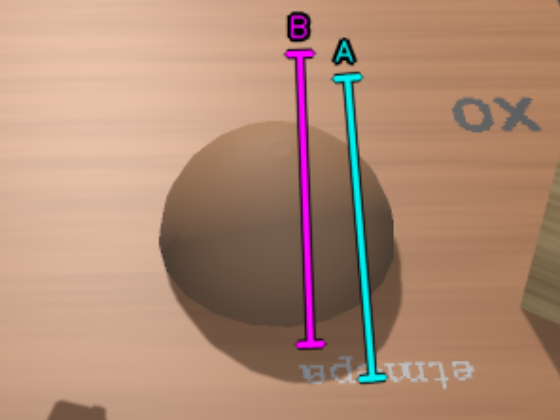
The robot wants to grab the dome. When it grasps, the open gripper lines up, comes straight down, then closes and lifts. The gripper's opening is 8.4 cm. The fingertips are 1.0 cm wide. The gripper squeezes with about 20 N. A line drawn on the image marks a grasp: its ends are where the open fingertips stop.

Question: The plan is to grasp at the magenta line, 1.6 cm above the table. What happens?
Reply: It slips out of the fingers as they lift.
